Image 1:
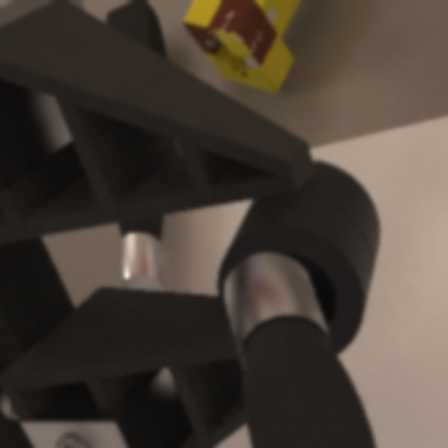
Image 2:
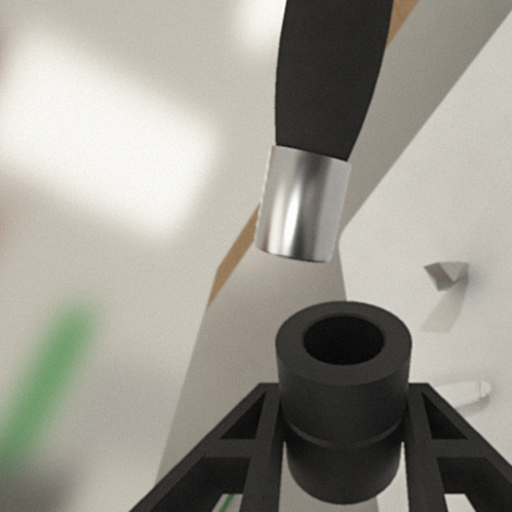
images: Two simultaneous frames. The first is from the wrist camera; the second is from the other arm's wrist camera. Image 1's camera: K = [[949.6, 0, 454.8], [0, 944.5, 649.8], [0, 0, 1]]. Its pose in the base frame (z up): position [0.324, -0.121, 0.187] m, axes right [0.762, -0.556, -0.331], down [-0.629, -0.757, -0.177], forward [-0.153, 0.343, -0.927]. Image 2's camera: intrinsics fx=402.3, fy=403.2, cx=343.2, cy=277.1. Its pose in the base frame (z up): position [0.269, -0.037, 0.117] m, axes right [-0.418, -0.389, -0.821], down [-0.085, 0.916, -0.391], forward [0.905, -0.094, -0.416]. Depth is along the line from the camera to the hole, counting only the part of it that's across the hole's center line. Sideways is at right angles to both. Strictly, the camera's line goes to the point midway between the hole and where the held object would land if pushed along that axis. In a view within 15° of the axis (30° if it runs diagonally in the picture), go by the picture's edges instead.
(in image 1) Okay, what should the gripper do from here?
Swing the grasped object's rear end 20.5° left, pivoting on its leading end. Move the grasped object 2.8 mm right and 5.8 mm away from the camera. Then slide it straight in.
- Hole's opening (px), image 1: (291, 299)
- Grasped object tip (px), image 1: (267, 291)
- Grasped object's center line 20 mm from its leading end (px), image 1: (301, 404)
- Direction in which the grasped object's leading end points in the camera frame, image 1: [-0.28, -0.78, 0.56]
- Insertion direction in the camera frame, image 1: [0.03, -0.71, 0.71]
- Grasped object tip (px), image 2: (292, 252)
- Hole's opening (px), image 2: (343, 336)
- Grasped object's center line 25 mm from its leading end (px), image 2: (334, 34)
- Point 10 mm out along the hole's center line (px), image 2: (343, 271)
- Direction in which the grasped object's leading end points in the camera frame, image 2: [-0.21, 0.96, 0.21]
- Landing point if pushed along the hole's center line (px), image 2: (298, 331)
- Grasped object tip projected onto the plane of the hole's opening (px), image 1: (285, 247)
